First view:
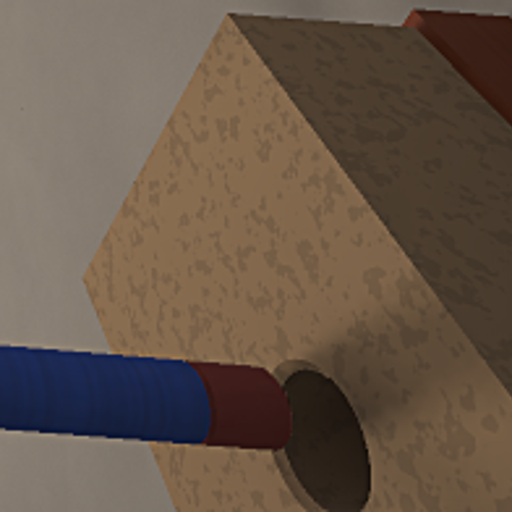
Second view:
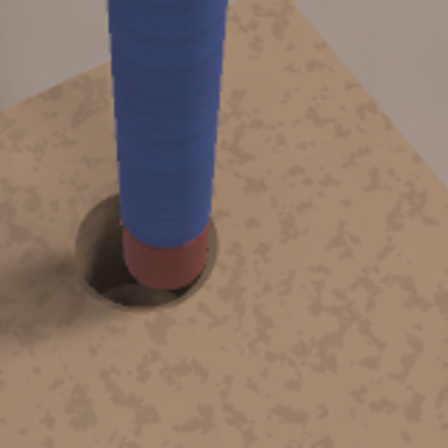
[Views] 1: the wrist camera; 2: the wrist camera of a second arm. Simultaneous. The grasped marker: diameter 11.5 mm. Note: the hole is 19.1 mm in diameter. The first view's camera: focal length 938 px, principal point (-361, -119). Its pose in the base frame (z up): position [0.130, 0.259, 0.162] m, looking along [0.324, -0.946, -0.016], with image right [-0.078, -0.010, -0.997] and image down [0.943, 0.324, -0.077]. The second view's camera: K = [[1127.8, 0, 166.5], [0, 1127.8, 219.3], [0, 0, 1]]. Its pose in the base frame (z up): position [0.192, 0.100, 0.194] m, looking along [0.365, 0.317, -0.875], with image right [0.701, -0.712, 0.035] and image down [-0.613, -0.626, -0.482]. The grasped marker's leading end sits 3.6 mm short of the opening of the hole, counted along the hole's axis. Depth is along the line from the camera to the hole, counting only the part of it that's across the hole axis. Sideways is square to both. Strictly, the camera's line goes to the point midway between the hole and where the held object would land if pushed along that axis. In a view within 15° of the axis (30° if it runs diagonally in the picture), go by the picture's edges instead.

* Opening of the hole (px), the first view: (313, 440)
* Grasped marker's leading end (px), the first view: (270, 408)
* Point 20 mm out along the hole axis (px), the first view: (182, 430)
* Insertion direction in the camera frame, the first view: [1.00, 0.08, 0.02]
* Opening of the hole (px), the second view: (141, 242)
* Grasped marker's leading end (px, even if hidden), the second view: (165, 255)
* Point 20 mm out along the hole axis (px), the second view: (144, 169)
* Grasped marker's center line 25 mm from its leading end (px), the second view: (166, 160)
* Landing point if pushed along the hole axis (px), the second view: (164, 266)
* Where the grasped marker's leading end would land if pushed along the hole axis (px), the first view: (293, 409)
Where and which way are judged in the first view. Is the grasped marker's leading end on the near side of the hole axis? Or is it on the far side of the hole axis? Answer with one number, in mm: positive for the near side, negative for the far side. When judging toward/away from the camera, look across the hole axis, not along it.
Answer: -3.1
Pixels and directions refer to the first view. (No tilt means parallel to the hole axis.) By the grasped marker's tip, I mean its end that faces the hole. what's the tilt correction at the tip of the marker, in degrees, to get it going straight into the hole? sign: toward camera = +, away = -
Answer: +2°
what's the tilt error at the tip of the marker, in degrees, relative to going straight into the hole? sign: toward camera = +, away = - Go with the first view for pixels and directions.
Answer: -2°
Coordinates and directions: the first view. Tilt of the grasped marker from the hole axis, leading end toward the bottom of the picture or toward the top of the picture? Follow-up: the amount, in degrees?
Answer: 0°
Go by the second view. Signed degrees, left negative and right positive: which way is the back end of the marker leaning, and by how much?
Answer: -2°
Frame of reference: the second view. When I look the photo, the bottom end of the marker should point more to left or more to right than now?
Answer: left
